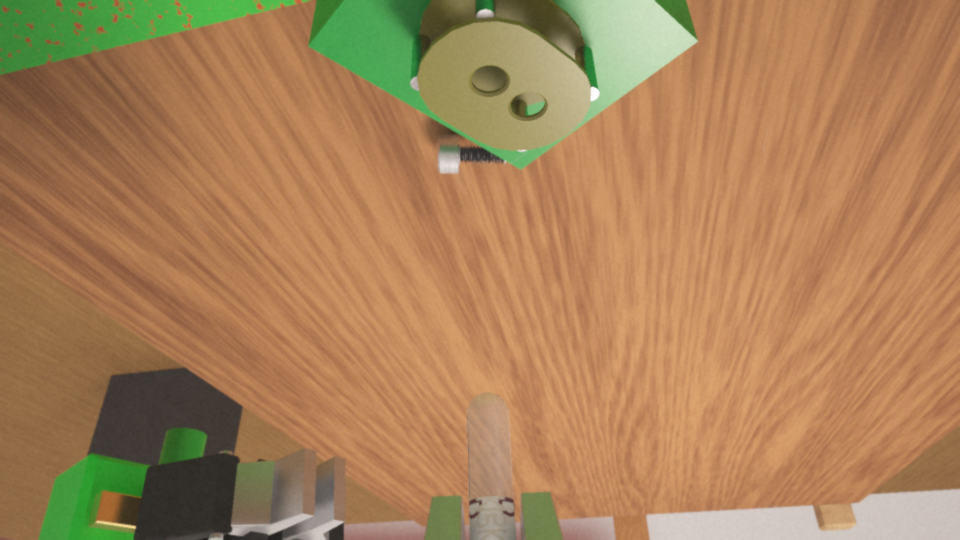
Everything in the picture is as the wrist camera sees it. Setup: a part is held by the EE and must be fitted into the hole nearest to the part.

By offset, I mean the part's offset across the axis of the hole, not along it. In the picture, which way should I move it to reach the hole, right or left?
right
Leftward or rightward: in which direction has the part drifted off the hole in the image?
Leftward
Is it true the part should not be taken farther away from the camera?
Yes
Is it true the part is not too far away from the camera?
No
